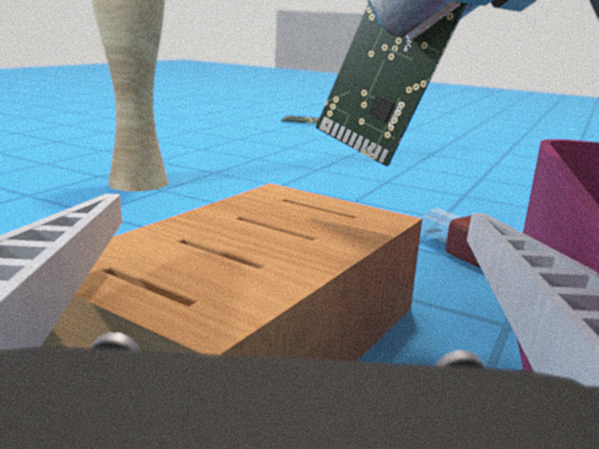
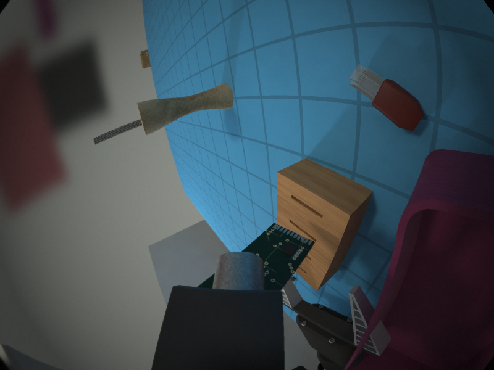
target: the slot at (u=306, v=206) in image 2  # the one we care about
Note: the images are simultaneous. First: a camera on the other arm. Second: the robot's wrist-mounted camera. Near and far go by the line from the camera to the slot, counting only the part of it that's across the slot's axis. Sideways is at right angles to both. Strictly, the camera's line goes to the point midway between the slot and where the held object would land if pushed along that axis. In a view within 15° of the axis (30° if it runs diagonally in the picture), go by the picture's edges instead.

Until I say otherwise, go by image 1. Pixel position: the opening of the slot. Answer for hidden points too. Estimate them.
[318, 208]

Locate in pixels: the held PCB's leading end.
[350, 146]

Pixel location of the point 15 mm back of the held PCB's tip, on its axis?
[374, 94]

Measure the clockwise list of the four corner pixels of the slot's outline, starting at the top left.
[281, 200], [285, 198], [356, 216], [353, 218]

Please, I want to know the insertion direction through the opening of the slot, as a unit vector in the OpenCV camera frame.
[-0.04, 0.94, 0.34]

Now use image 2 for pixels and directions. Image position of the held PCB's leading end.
[293, 233]

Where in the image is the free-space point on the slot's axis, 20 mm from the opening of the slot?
[281, 222]

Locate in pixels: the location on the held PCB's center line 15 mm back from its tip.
[278, 250]

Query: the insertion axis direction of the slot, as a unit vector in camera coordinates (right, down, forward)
[0.82, -0.38, 0.42]

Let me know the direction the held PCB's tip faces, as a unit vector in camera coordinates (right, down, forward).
[0.63, -0.33, 0.71]

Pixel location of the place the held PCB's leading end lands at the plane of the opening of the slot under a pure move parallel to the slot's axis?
[318, 214]

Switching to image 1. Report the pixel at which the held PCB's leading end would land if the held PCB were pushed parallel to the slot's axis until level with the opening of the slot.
[345, 215]

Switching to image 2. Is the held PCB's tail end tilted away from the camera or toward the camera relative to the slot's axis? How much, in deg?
Toward, 18°

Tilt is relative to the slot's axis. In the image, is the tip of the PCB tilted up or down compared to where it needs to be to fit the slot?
up

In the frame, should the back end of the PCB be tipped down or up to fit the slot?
up

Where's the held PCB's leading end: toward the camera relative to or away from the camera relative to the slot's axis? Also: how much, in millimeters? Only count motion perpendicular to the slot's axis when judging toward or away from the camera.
Toward, 4.6 mm

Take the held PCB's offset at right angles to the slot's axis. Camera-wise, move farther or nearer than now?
Farther
